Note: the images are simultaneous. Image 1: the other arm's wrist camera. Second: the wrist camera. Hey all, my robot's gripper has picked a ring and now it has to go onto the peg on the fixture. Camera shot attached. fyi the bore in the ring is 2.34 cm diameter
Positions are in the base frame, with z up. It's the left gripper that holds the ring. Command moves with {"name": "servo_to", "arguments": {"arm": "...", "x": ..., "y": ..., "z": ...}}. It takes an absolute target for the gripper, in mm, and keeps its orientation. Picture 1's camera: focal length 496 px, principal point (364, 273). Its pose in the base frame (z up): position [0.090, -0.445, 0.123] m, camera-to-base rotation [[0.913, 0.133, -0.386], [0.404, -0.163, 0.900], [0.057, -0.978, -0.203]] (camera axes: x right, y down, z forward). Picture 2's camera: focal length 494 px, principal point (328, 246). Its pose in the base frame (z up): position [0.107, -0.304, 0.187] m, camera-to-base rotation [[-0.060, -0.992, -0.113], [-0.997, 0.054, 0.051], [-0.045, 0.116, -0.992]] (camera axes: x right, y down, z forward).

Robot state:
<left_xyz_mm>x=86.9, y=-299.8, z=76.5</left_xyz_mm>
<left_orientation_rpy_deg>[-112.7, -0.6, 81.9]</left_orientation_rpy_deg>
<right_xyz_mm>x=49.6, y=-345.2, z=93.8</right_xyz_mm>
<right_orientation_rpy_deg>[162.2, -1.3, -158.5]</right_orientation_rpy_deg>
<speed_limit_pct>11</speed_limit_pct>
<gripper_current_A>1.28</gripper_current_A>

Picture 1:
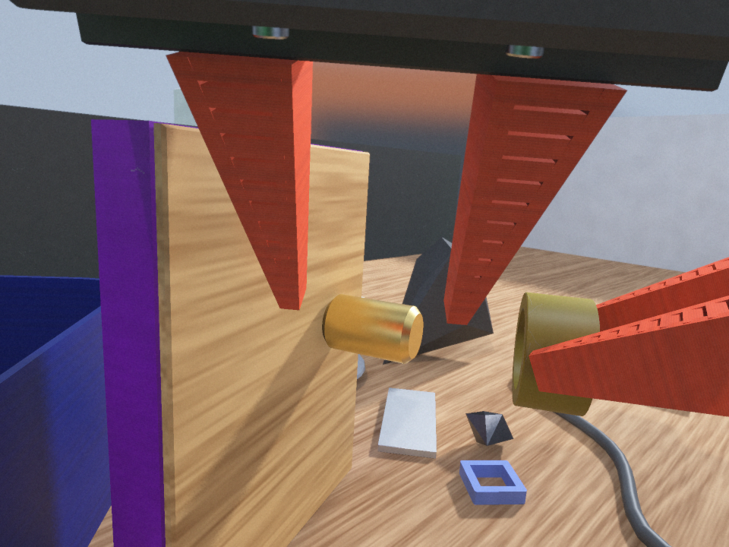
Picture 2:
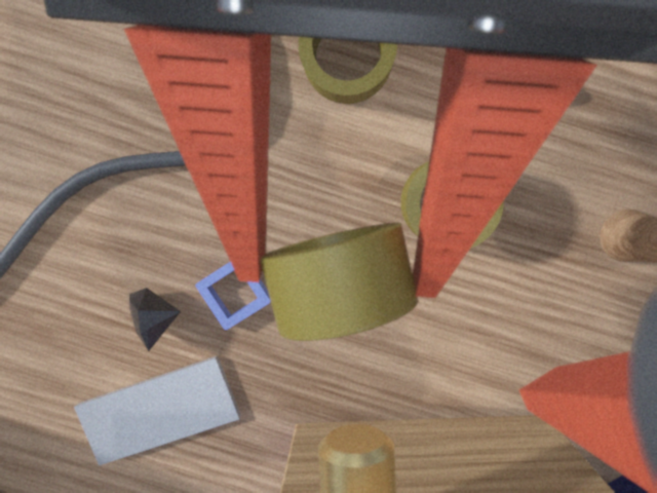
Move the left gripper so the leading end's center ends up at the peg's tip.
{"name": "servo_to", "arguments": {"arm": "left", "x": 55.9, "y": -299.8, "z": 74.2}}
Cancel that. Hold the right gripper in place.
{"name": "servo_to", "arguments": {"arm": "right", "x": 49.6, "y": -345.2, "z": 93.8}}
